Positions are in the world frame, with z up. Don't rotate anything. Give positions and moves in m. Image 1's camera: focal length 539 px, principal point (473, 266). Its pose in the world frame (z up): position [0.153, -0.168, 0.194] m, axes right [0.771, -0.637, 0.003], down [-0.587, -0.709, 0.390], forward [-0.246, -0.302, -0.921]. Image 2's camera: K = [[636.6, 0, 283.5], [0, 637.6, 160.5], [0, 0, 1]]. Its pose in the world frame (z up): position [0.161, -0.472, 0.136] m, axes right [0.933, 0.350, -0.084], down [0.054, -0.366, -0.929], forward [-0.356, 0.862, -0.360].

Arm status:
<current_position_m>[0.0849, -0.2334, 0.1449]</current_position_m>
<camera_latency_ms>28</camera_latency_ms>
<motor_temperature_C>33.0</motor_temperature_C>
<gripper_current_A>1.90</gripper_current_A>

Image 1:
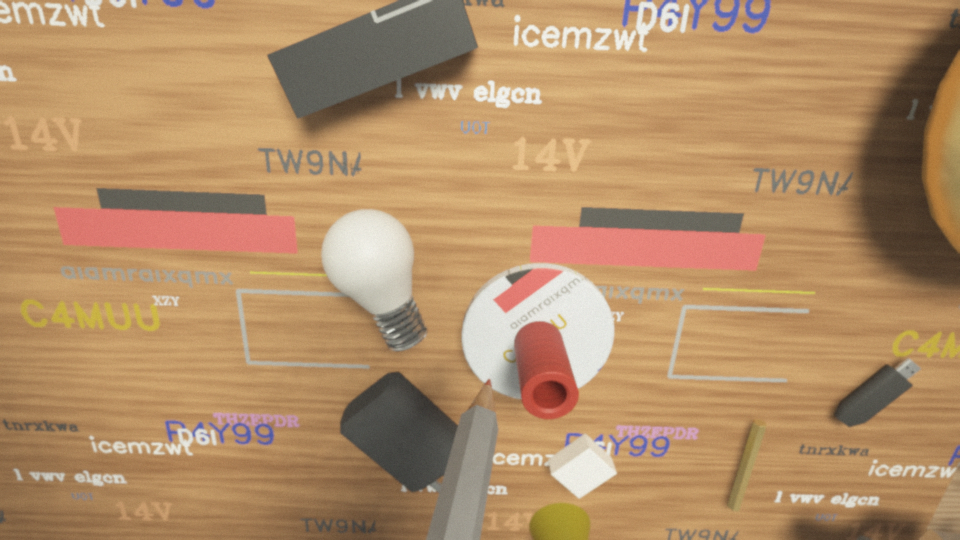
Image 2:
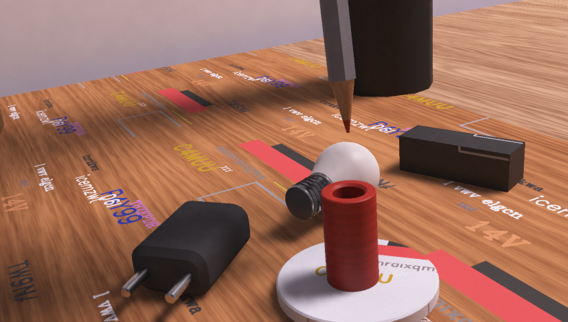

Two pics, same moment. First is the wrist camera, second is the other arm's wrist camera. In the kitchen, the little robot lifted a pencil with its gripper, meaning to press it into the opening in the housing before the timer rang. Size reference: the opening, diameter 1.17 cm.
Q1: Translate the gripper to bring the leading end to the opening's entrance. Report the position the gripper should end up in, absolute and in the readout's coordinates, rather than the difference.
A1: [0.0914, -0.2592, 0.1321]
